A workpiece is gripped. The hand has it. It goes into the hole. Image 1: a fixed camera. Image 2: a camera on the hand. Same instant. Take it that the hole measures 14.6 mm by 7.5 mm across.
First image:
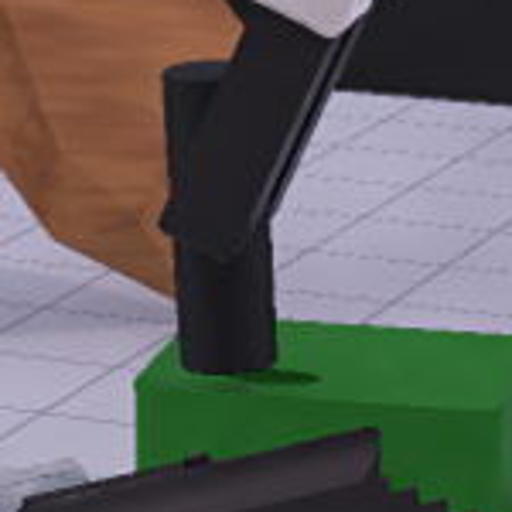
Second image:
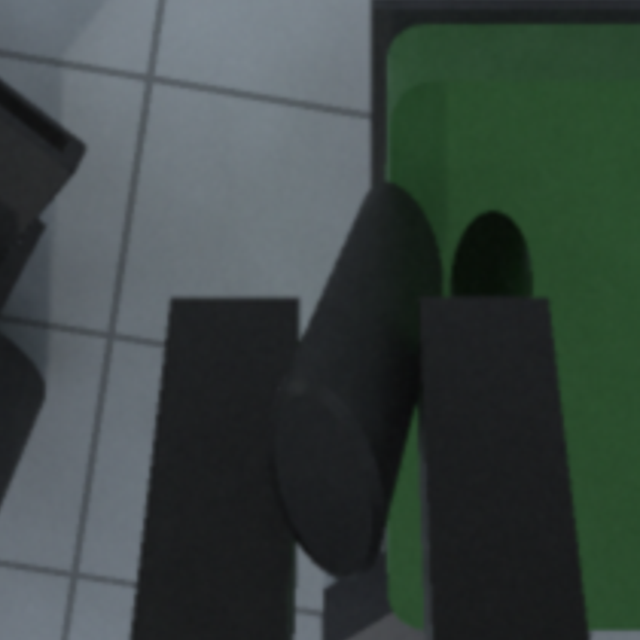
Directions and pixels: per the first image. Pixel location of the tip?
(229, 367)

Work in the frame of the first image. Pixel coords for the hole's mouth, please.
(272, 376)

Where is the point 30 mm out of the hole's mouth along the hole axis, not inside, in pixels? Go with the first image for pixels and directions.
(272, 173)

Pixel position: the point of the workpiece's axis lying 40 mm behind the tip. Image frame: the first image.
(213, 99)

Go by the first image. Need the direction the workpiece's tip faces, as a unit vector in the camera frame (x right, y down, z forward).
[0.05, 0.89, 0.46]

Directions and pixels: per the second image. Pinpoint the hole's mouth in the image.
(491, 287)

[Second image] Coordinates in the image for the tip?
(401, 254)

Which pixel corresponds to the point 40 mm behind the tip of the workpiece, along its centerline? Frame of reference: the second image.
(334, 453)

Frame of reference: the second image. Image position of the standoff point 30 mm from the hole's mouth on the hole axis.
(521, 435)

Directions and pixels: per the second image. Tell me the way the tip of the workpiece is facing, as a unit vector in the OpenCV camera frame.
[0.13, -0.22, 0.97]

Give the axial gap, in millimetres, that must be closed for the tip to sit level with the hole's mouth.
3 mm

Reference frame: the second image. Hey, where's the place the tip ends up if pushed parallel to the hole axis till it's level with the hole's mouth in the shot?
(400, 241)

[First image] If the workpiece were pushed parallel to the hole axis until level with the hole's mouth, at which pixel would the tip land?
(229, 390)

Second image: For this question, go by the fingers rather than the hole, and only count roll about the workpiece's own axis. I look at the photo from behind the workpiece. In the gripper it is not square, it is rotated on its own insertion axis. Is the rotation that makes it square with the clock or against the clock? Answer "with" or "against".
with

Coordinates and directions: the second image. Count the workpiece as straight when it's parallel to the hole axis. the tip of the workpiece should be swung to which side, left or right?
left

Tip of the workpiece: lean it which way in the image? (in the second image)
Left

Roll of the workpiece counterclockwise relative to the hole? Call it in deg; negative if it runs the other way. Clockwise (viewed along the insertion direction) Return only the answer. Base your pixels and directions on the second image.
14.3

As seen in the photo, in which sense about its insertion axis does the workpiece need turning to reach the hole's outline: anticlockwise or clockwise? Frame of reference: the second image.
clockwise

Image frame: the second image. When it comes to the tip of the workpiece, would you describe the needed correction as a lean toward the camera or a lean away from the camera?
Toward

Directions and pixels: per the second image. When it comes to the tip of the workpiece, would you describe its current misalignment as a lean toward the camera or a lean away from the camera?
Away

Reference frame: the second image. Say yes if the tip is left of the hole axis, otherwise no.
Yes

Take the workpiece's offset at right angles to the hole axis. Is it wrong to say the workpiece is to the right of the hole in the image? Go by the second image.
Yes

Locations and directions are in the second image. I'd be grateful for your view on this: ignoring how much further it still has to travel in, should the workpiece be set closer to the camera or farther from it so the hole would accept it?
farther

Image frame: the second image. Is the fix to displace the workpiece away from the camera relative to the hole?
Yes

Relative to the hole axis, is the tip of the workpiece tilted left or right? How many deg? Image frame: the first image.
Right, 2.8 degrees

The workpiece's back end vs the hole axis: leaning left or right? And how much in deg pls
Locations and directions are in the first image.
Left, 2.8 degrees
